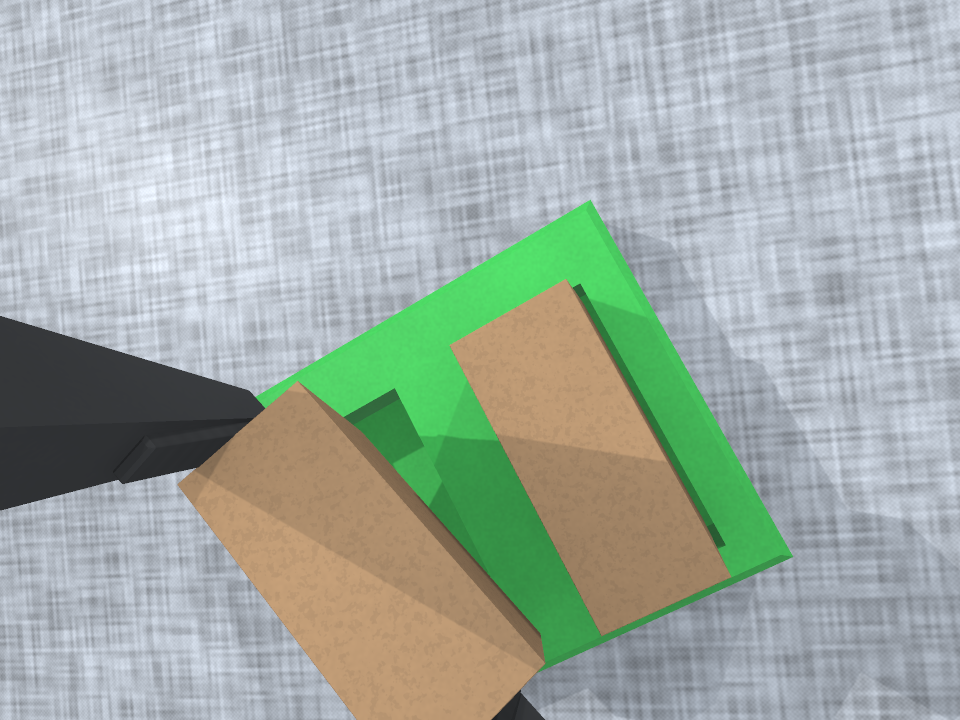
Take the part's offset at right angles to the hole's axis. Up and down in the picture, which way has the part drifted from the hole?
Down
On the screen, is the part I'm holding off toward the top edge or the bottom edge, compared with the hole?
bottom
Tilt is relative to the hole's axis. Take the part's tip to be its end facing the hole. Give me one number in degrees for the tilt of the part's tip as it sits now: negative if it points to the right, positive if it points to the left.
+8°
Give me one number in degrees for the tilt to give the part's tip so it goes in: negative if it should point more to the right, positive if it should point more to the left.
-8°
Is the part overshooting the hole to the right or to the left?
right
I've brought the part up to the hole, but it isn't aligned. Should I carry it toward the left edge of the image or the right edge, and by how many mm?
The left edge, 2.0 mm
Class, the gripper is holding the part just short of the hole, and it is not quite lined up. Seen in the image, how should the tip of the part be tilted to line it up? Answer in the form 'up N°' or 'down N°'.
up 16°
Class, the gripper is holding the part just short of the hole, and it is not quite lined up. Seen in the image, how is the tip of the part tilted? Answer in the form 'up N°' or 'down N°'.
down 16°
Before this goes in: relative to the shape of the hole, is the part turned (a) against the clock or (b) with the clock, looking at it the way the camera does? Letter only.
a
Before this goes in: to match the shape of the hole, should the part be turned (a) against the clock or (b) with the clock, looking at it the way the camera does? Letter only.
b
